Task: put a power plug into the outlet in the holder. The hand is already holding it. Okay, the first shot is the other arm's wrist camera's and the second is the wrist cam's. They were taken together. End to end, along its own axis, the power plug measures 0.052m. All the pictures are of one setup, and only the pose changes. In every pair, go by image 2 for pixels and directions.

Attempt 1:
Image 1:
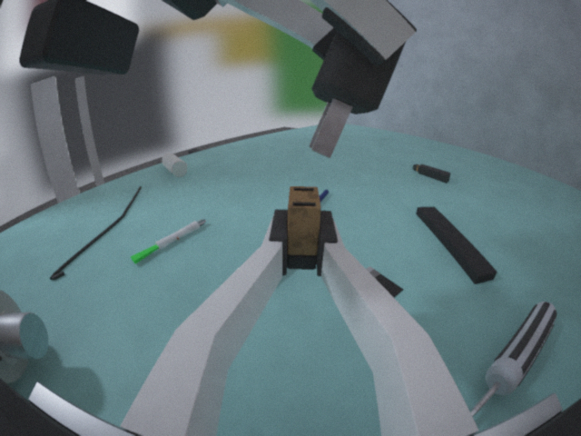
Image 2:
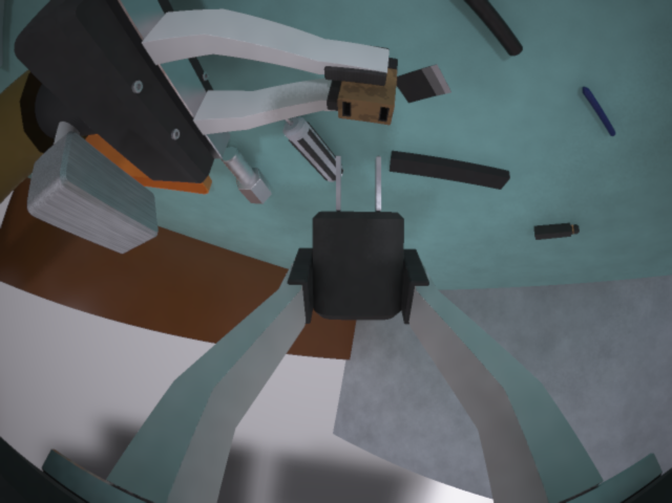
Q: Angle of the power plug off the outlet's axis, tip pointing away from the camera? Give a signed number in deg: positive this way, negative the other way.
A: -21
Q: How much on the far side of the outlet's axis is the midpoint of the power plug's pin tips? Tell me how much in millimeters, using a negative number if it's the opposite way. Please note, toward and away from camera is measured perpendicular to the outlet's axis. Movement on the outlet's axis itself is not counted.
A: 4.2
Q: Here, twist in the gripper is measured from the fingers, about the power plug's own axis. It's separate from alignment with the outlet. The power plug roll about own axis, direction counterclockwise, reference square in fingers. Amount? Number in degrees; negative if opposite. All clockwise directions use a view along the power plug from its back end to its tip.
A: 0
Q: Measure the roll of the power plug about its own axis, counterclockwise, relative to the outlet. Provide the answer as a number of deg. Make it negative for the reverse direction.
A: 0
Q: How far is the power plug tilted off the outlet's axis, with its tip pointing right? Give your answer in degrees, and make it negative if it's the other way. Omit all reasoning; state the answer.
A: -9
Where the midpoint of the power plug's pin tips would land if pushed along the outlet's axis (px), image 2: (364, 119)
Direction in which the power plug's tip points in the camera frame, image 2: [0.00, -0.99, -0.14]

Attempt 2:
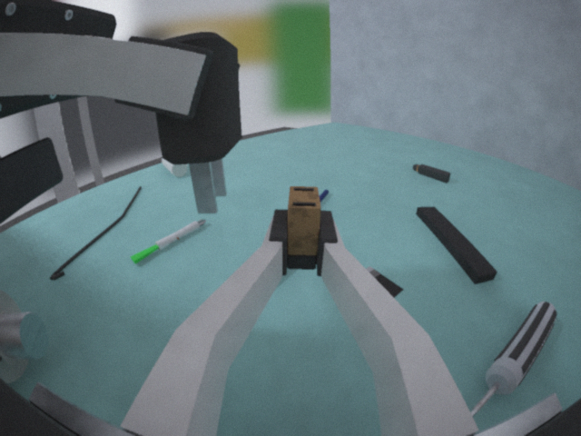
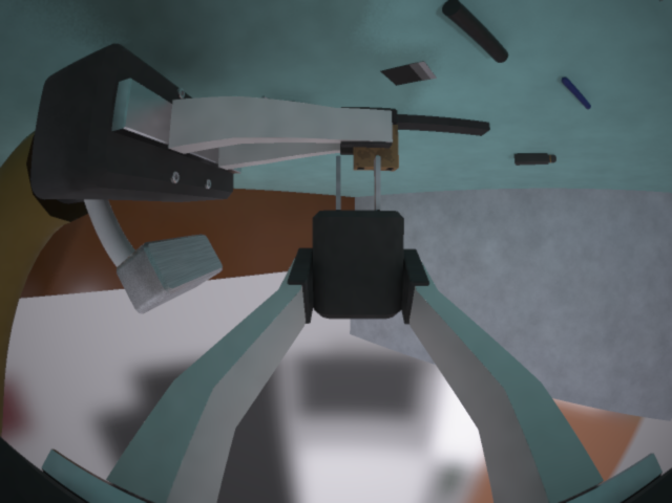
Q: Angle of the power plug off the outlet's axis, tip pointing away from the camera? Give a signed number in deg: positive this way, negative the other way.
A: 2
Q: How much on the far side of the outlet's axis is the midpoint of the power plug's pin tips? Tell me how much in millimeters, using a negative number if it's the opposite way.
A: -31.1
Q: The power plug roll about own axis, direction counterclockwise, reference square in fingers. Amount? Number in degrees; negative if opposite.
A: -1
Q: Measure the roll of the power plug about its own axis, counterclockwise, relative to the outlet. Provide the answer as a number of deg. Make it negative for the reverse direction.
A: 2
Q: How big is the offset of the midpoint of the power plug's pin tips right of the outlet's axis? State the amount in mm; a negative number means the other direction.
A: -6.6
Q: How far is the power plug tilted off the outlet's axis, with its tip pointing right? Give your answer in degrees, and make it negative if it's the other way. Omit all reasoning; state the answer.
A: 0
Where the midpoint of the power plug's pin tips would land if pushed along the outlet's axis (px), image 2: (357, 154)
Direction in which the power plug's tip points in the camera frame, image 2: [0.00, -0.99, -0.11]

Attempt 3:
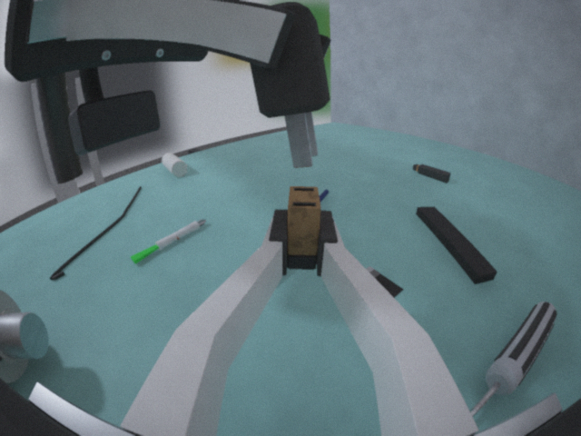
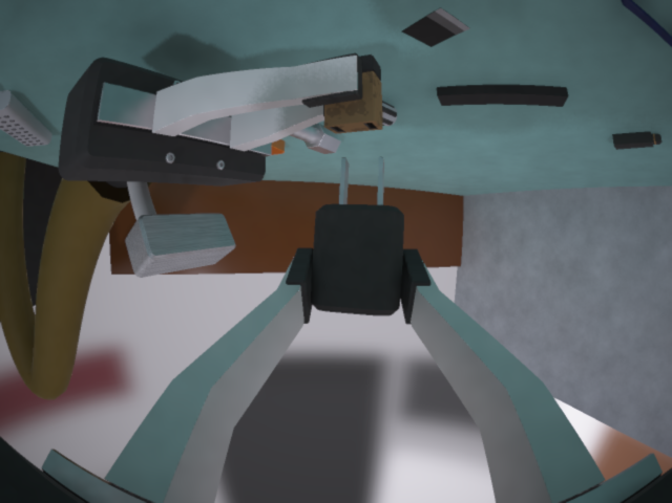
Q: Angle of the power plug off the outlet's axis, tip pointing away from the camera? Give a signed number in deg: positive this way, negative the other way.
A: 10
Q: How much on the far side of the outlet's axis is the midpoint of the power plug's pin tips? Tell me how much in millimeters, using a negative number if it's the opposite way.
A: -0.5
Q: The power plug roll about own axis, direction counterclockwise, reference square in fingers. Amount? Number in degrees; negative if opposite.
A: 9
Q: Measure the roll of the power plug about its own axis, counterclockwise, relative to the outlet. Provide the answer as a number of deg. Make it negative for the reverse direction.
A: -12
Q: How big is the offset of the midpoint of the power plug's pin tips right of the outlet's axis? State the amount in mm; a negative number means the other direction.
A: 3.3
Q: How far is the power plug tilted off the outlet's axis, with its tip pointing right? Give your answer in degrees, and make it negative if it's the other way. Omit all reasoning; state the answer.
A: 2
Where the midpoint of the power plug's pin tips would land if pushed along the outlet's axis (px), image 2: (363, 127)
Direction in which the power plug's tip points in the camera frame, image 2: [0.06, -1.00, 0.04]

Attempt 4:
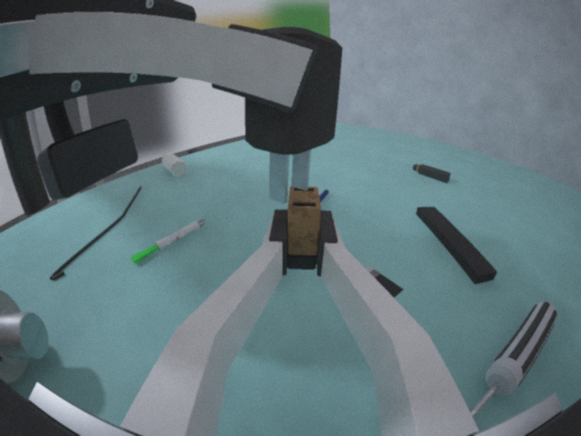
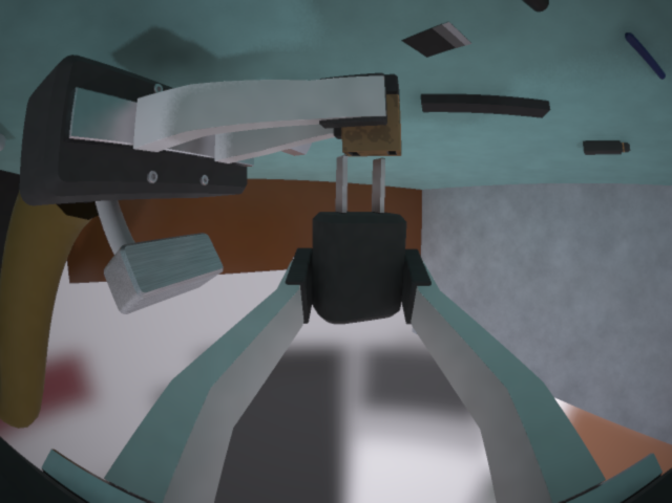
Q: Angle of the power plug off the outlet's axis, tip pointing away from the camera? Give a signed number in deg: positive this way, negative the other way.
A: -2
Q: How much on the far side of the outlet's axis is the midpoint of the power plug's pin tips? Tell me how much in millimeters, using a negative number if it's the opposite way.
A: -4.7
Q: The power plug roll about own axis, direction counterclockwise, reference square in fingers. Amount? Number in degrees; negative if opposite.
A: -21
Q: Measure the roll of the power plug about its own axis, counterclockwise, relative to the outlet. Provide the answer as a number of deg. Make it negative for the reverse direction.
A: -33
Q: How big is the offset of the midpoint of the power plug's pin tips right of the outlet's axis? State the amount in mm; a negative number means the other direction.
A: -3.9
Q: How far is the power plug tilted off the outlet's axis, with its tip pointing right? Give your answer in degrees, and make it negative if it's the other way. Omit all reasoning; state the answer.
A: 2
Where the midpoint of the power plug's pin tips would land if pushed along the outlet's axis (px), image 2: (360, 151)
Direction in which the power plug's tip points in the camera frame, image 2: [0.02, -0.98, -0.21]

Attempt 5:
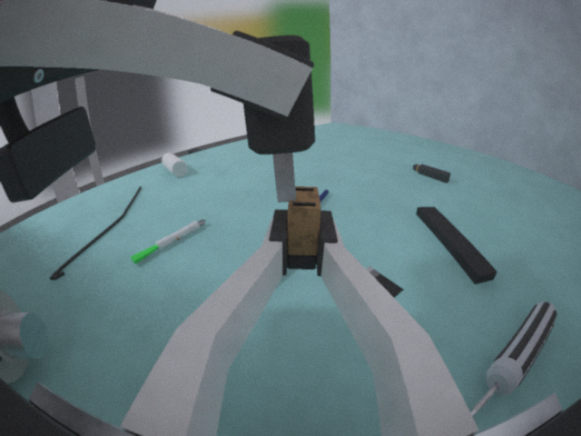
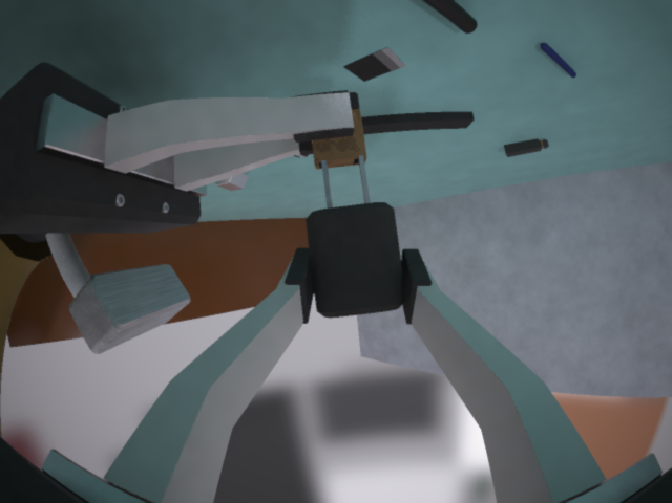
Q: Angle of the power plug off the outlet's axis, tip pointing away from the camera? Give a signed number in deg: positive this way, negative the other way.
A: 5
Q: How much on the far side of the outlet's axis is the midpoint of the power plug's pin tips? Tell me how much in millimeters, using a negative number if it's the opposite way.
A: -6.1
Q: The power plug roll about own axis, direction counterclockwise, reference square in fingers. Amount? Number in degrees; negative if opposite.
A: 1
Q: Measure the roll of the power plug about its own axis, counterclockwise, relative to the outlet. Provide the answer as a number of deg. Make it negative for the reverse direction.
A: 3
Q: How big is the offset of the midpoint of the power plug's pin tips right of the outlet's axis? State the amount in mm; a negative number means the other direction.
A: 0.9
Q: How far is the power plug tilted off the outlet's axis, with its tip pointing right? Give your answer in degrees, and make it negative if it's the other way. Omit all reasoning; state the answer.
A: -1
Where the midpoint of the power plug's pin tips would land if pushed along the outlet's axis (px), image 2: (342, 158)
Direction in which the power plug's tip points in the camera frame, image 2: [-0.12, -0.99, 0.03]

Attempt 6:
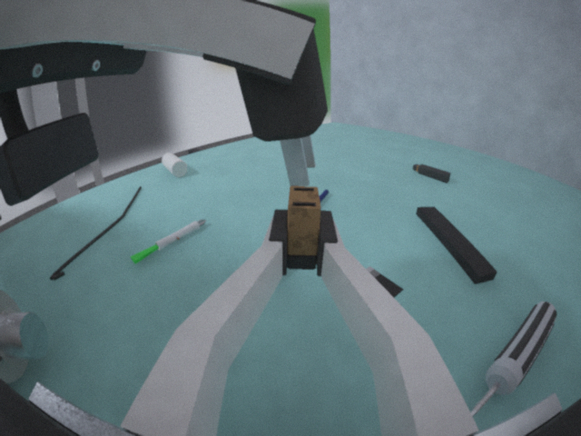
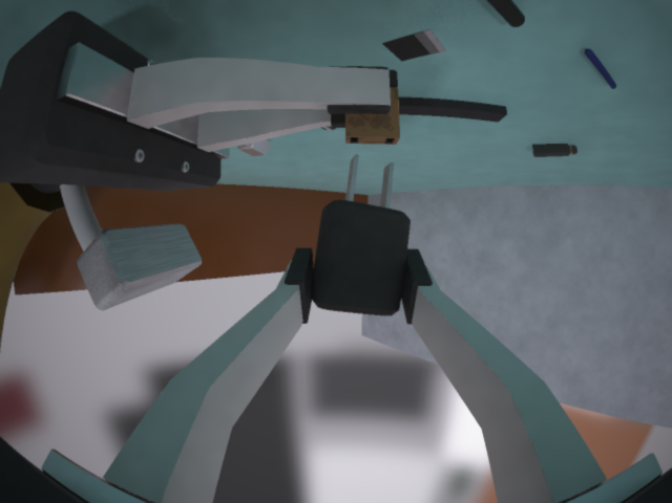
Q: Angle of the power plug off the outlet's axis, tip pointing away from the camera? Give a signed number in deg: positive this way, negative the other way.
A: 12
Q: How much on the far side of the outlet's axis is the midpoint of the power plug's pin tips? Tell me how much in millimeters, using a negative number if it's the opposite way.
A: -0.4
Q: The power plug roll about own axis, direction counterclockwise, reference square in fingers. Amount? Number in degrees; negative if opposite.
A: -13
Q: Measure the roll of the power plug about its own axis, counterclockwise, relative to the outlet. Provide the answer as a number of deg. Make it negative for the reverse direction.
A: -12
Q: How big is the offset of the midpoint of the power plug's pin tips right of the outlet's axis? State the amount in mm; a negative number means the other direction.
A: 0.0
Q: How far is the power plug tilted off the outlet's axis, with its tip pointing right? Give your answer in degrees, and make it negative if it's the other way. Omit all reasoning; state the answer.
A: 6
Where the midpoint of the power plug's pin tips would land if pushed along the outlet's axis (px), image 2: (372, 140)
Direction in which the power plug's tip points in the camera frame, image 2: [0.14, -0.99, 0.06]
